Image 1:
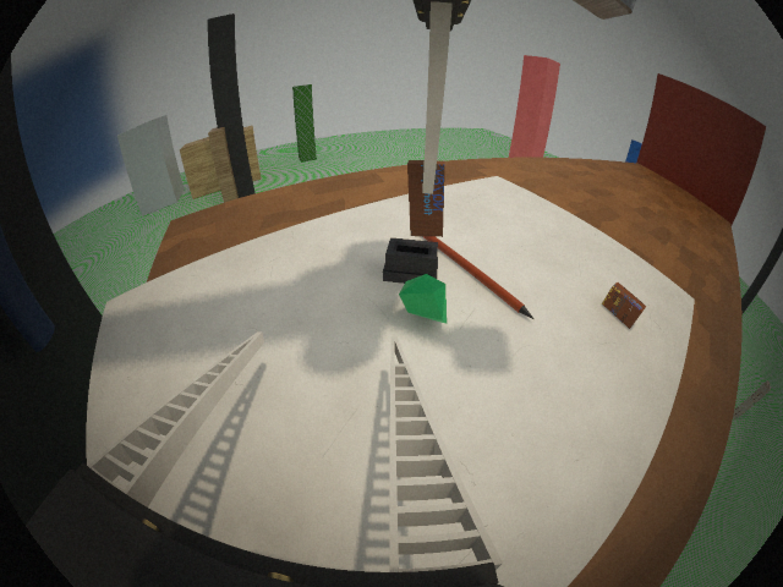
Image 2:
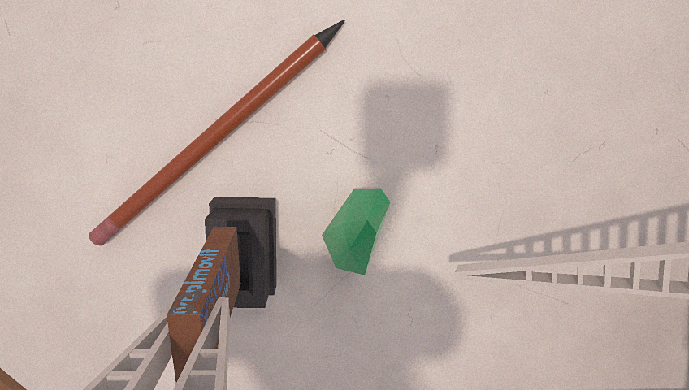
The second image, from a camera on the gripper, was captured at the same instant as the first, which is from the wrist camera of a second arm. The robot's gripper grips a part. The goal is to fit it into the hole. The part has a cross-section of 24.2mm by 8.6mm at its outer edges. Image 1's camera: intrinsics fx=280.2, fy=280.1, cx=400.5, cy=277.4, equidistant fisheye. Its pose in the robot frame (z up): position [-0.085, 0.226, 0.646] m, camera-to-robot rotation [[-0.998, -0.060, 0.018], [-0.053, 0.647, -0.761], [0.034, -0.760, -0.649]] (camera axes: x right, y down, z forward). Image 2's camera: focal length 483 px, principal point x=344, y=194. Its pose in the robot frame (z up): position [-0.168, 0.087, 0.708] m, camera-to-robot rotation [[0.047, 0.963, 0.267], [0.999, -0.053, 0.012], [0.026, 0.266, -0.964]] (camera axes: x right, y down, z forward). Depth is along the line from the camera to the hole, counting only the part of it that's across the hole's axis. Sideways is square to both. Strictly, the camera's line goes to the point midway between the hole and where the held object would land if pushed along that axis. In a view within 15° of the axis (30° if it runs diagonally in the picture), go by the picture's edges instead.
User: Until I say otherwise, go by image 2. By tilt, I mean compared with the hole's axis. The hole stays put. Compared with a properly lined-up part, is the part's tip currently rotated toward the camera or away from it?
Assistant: The tip is rotated 4.1° toward the camera.
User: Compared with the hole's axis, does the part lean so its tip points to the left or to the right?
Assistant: Left
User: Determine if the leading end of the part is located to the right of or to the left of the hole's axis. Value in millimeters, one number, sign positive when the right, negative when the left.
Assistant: -4.5
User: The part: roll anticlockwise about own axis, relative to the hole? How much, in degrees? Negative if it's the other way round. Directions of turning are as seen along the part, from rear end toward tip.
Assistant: 1.1
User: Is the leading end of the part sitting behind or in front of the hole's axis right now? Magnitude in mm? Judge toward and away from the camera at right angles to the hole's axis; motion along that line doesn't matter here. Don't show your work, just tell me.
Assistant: In front, 8.8 mm
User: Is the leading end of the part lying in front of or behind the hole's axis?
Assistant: In front
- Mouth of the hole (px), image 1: x=412, y=247
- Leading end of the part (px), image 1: x=426, y=233
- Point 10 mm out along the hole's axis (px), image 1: x=413, y=237
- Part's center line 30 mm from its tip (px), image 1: x=426, y=197
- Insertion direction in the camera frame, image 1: [-0.03, 0.76, 0.65]
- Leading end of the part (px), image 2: x=227, y=255
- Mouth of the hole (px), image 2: x=235, y=264
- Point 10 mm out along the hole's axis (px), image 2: x=230, y=275
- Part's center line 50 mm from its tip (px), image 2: x=193, y=338
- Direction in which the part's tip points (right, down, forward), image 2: [-0.04, -0.35, 0.94]
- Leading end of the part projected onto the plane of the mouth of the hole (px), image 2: x=234, y=242
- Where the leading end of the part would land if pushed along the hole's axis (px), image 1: x=425, y=249
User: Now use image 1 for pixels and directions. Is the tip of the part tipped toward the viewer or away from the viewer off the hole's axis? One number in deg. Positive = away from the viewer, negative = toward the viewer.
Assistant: 0.6
